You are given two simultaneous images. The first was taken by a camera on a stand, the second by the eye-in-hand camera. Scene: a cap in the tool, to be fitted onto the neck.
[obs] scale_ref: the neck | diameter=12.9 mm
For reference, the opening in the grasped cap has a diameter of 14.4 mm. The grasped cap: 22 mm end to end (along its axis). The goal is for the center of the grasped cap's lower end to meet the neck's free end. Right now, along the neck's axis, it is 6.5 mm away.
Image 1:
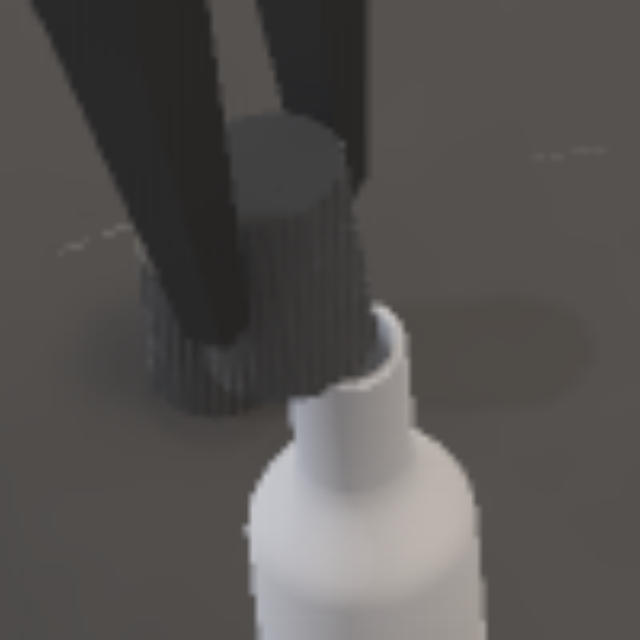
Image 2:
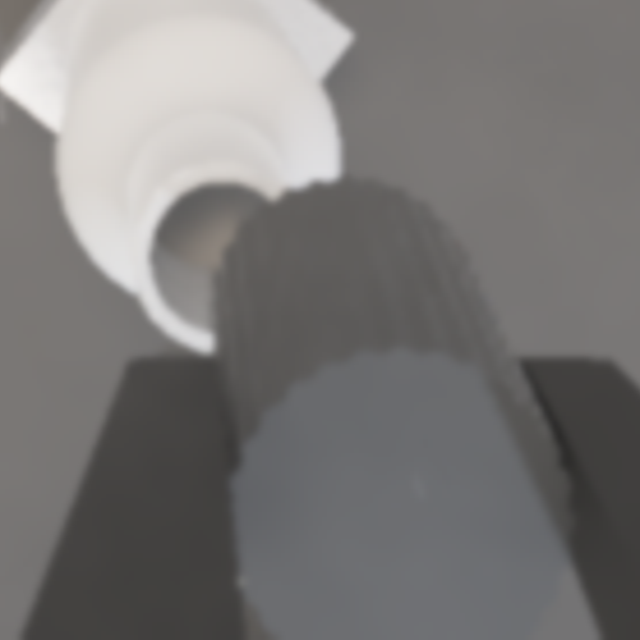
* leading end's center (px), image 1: [292, 341]
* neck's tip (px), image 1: [345, 343]
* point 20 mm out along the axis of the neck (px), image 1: [332, 201]
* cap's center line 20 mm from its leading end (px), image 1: [261, 187]
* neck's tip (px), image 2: [222, 257]
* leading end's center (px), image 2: [344, 309]
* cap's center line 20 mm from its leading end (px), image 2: [393, 493]
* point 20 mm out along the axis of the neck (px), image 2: [249, 372]
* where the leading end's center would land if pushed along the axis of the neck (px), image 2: [329, 275]
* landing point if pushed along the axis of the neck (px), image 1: [297, 387]
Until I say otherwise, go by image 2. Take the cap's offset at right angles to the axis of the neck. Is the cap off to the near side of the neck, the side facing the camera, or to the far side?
far
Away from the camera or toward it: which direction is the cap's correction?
Toward the camera.
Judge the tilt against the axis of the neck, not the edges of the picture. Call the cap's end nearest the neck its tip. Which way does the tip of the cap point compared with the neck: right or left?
Right
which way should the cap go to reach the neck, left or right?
left
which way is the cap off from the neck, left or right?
right
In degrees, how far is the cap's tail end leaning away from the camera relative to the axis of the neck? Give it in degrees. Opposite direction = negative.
+6
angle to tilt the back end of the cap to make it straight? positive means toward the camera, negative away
+6°
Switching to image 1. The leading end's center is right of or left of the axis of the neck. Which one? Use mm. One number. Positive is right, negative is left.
-5.5
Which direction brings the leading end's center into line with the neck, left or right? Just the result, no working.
right
